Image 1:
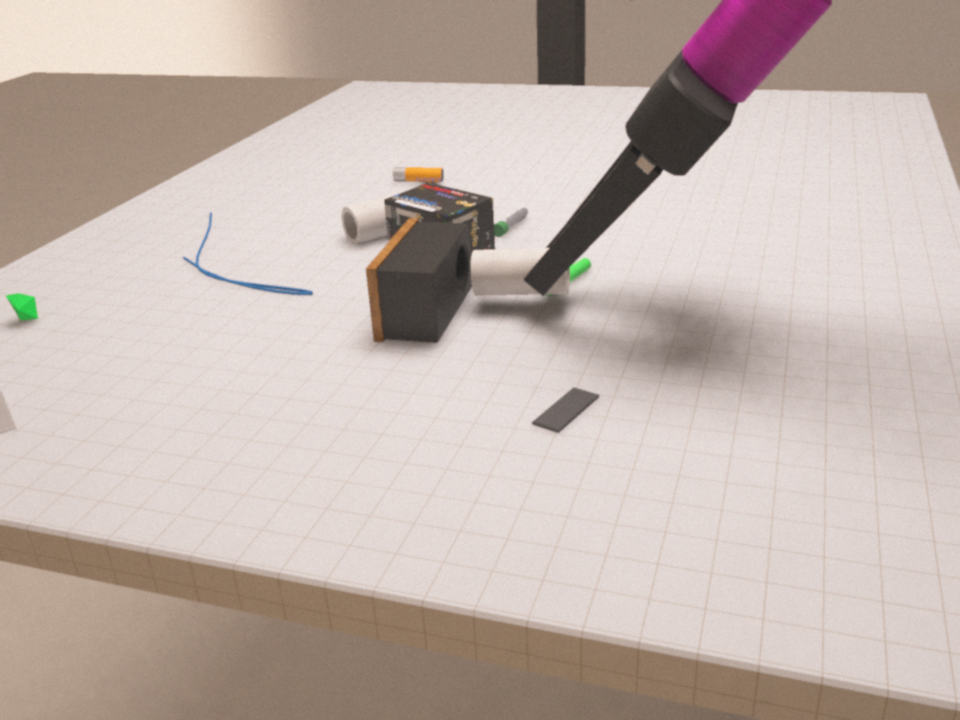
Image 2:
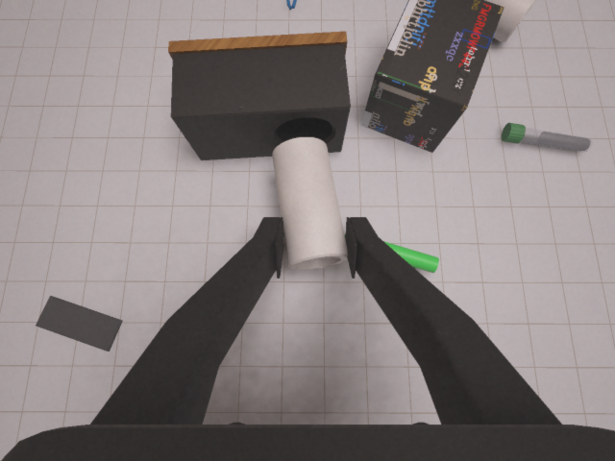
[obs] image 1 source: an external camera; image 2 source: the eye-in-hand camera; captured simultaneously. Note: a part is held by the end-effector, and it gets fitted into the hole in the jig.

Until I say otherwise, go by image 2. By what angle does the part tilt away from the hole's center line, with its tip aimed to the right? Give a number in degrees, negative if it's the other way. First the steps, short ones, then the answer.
Tip at (299, 152)
50 mm back along its center line: (313, 233)
If it were straight, that would be at (305, 235)
The difference has a component of 8.6 px to the right
At about 1.83 px/mm, that's 8.6 / 1.83 = 4.7 mm
Its tail end leans asin(4.7 / 50) = 5° that way, so its tip points to the left
Answer: -5
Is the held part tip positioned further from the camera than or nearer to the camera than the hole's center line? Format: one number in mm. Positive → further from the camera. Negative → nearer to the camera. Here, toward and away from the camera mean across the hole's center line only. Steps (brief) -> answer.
Image 2: tip at (299, 152), hole at (305, 134)
Image 1: tip at (475, 273), hole at (462, 267)
Let g be the gap along the axis, d the offset away from image 2's camera, and s the offset to the right in image 2
s ≈ -3.8 mm
In image 2 it looks 9.7 mm out along the axis: 0.87 g + 0.49 d + 0.01 s = 9.7
In image 1 it looks 3.6 mm across the axis (down is positive): 0.91 d - 0.41 s = 3.6
Solving: g = 9.9 mm, d = 2.2 mm
Answer: +2.2
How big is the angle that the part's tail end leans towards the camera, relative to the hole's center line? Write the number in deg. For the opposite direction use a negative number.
+3
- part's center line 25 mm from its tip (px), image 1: (509, 272)
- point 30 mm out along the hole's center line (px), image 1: (503, 269)
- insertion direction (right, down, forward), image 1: [-0.97, -0.08, 0.24]
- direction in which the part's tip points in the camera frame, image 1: [-0.98, 0.01, 0.18]
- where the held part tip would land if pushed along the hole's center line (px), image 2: (298, 137)
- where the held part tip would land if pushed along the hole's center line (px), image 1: (461, 272)
